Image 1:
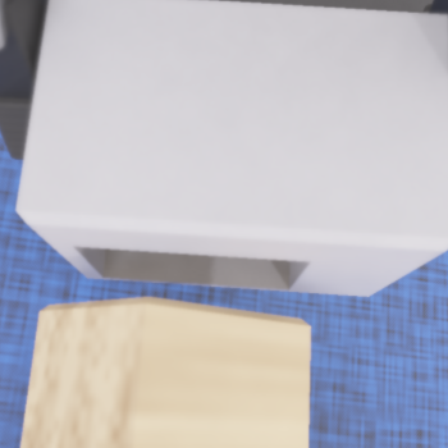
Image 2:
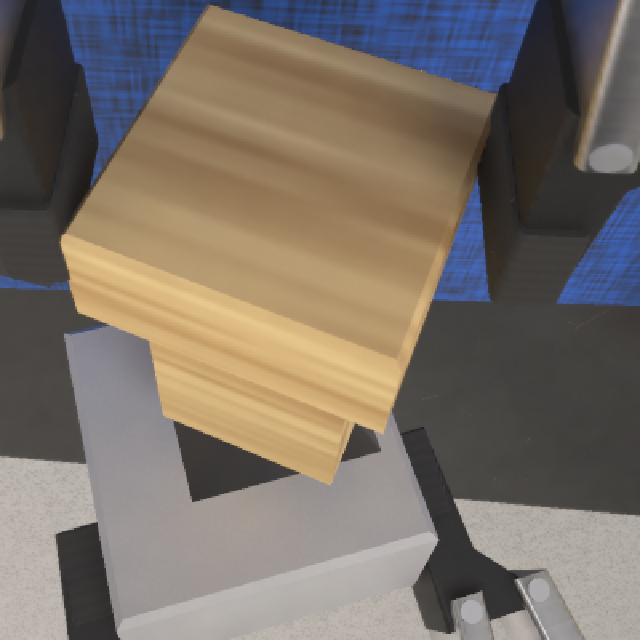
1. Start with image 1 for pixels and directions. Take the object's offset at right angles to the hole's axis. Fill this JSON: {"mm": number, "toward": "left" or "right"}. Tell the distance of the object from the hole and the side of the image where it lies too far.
{"mm": 3.2, "toward": "left"}

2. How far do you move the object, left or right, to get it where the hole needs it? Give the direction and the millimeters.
3.2 mm right

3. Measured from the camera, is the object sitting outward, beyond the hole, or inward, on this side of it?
Inward

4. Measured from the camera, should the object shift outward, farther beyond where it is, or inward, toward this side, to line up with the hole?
Outward
